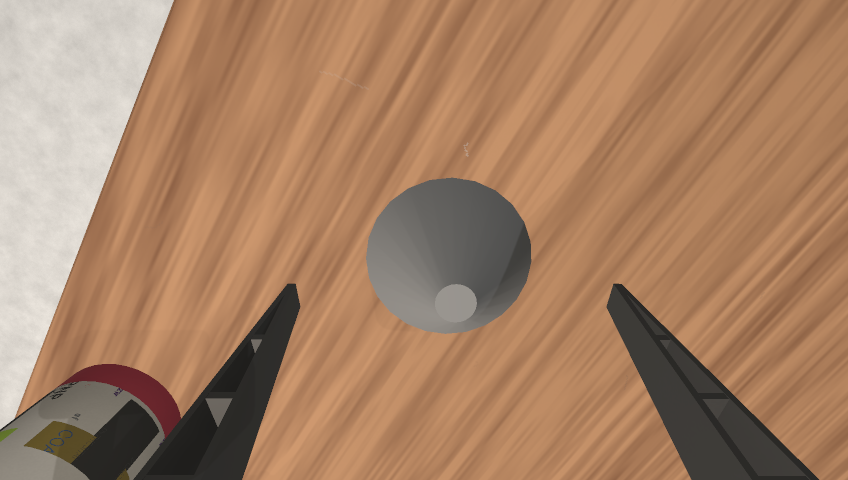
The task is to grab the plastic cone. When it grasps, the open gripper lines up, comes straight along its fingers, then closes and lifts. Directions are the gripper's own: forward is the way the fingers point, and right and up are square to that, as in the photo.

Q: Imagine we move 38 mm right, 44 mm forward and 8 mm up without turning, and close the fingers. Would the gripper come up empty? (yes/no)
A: yes
